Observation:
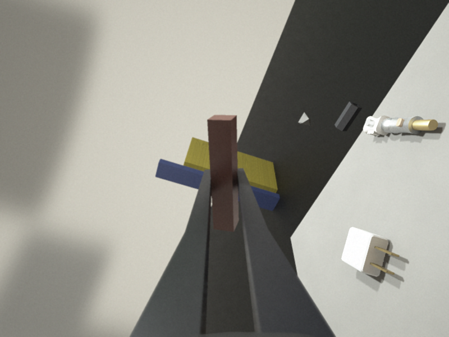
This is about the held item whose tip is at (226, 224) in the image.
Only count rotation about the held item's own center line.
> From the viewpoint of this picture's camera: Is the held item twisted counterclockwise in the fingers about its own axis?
No

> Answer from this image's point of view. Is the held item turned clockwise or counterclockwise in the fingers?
Clockwise

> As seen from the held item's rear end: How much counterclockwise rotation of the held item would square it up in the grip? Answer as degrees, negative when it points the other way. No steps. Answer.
17
